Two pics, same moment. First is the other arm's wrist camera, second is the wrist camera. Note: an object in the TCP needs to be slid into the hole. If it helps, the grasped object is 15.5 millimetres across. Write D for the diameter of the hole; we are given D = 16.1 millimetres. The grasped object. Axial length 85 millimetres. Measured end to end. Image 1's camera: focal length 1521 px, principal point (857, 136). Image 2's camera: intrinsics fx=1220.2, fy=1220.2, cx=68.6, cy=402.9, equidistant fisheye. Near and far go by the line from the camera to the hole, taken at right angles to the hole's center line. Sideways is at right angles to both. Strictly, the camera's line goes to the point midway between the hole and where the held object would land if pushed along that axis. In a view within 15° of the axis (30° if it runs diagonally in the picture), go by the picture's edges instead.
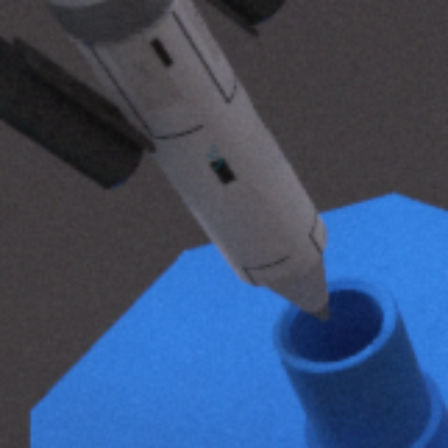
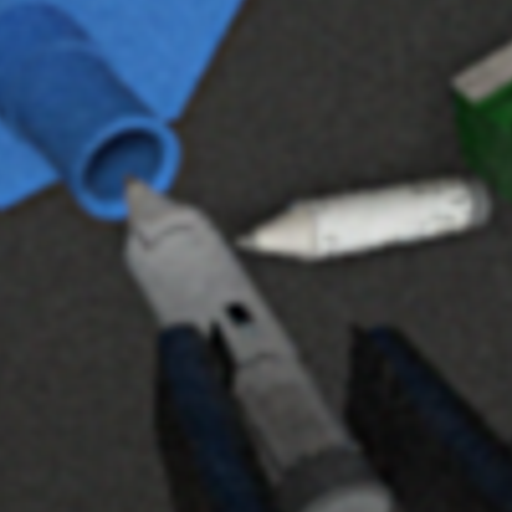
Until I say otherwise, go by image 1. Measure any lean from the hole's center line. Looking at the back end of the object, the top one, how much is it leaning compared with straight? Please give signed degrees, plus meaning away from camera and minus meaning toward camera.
-2°
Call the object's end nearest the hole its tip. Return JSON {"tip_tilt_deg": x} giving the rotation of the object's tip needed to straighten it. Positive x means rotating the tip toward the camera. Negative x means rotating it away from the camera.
{"tip_tilt_deg": 2}
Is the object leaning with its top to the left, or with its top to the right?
Top to the left
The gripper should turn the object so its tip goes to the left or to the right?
So the tip goes to the left.
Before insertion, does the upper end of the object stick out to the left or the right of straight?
left
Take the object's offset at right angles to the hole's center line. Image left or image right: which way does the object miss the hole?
Image left
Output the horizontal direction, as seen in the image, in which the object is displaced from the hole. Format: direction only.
left
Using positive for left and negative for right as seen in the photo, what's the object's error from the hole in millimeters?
+1.2 mm
